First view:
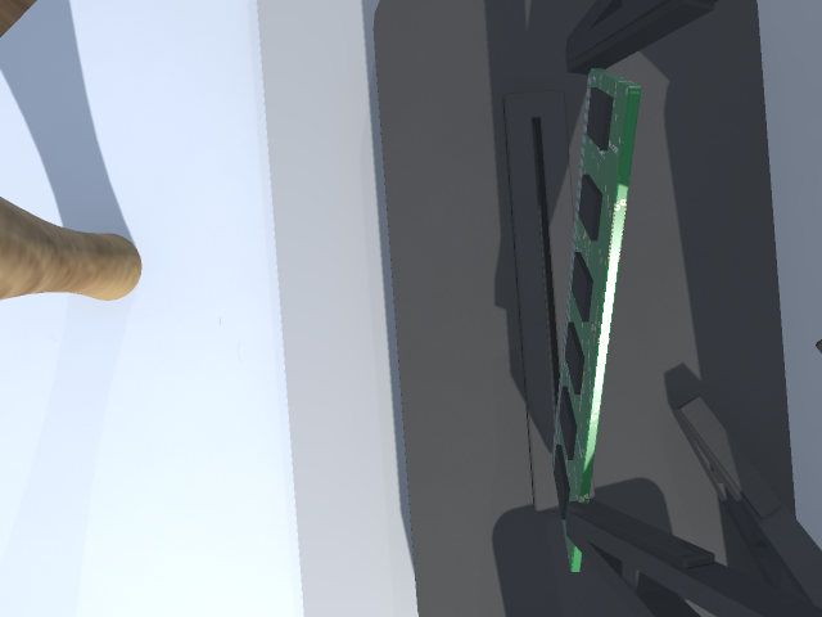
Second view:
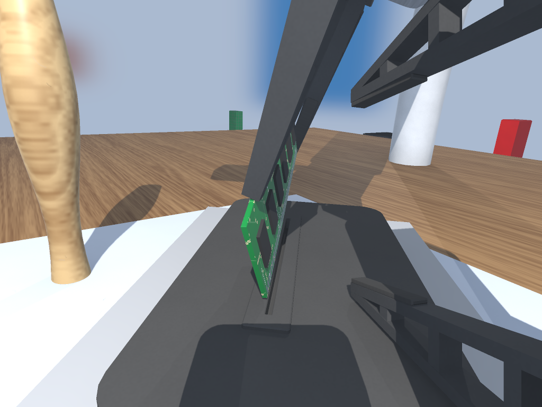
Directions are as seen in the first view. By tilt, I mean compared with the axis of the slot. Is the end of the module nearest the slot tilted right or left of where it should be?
right
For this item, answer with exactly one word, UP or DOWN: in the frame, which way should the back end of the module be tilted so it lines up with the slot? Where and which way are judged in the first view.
UP
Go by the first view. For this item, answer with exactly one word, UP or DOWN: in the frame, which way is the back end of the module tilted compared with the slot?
DOWN
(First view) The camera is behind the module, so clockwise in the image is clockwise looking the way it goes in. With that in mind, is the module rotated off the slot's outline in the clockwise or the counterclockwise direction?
It's rotated off in the clockwise direction.
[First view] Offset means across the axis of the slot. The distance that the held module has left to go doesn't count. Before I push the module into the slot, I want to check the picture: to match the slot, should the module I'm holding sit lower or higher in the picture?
lower
